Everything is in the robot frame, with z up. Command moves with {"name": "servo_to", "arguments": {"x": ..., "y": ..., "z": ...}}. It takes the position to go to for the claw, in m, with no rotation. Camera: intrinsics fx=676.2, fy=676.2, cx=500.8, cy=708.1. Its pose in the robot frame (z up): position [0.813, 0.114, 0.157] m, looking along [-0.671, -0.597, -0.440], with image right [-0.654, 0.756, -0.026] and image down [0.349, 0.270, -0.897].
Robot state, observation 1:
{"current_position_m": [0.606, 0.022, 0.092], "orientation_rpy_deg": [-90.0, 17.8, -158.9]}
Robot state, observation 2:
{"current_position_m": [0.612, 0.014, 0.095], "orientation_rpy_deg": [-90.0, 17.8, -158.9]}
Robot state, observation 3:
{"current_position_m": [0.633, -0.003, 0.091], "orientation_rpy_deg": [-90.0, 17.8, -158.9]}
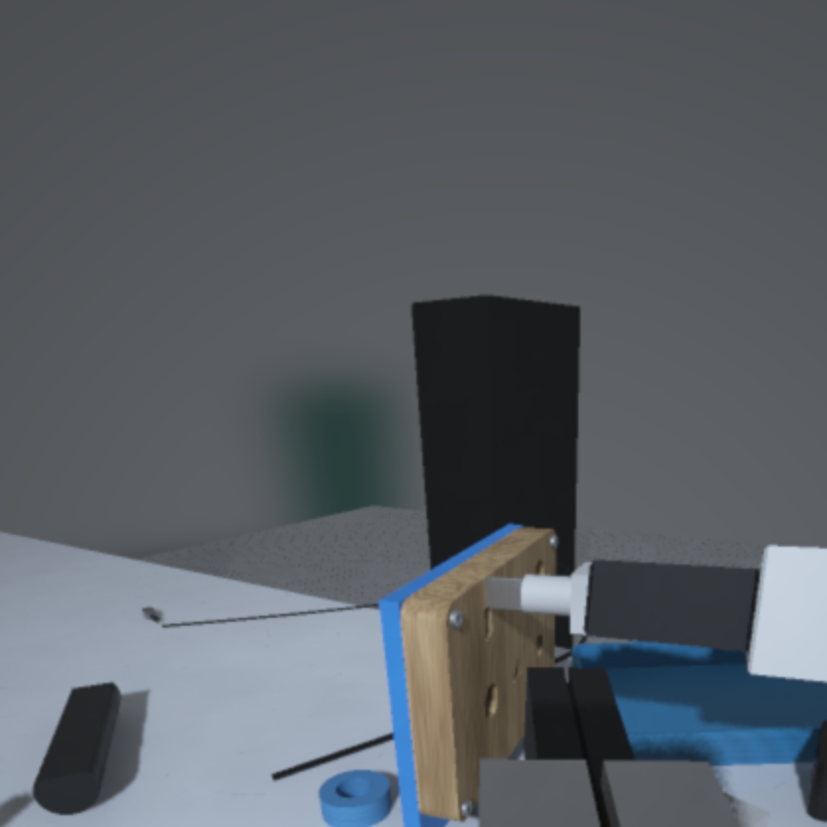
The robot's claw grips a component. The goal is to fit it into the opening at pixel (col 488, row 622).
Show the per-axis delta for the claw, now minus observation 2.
[0.021, -0.017, -0.004]

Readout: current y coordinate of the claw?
-0.003
